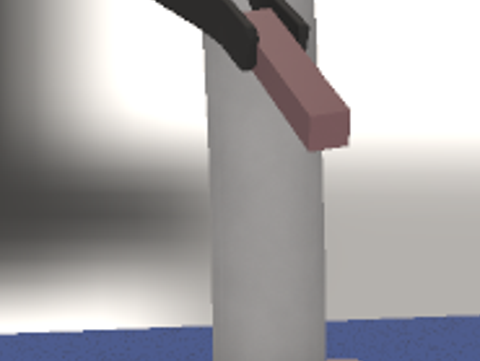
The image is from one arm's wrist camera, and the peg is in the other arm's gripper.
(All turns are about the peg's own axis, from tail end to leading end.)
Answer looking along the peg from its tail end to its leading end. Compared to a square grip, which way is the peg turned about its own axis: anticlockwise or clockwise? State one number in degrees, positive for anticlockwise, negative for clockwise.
-7

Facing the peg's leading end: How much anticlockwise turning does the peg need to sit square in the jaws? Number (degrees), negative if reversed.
-7

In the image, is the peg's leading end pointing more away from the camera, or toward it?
toward
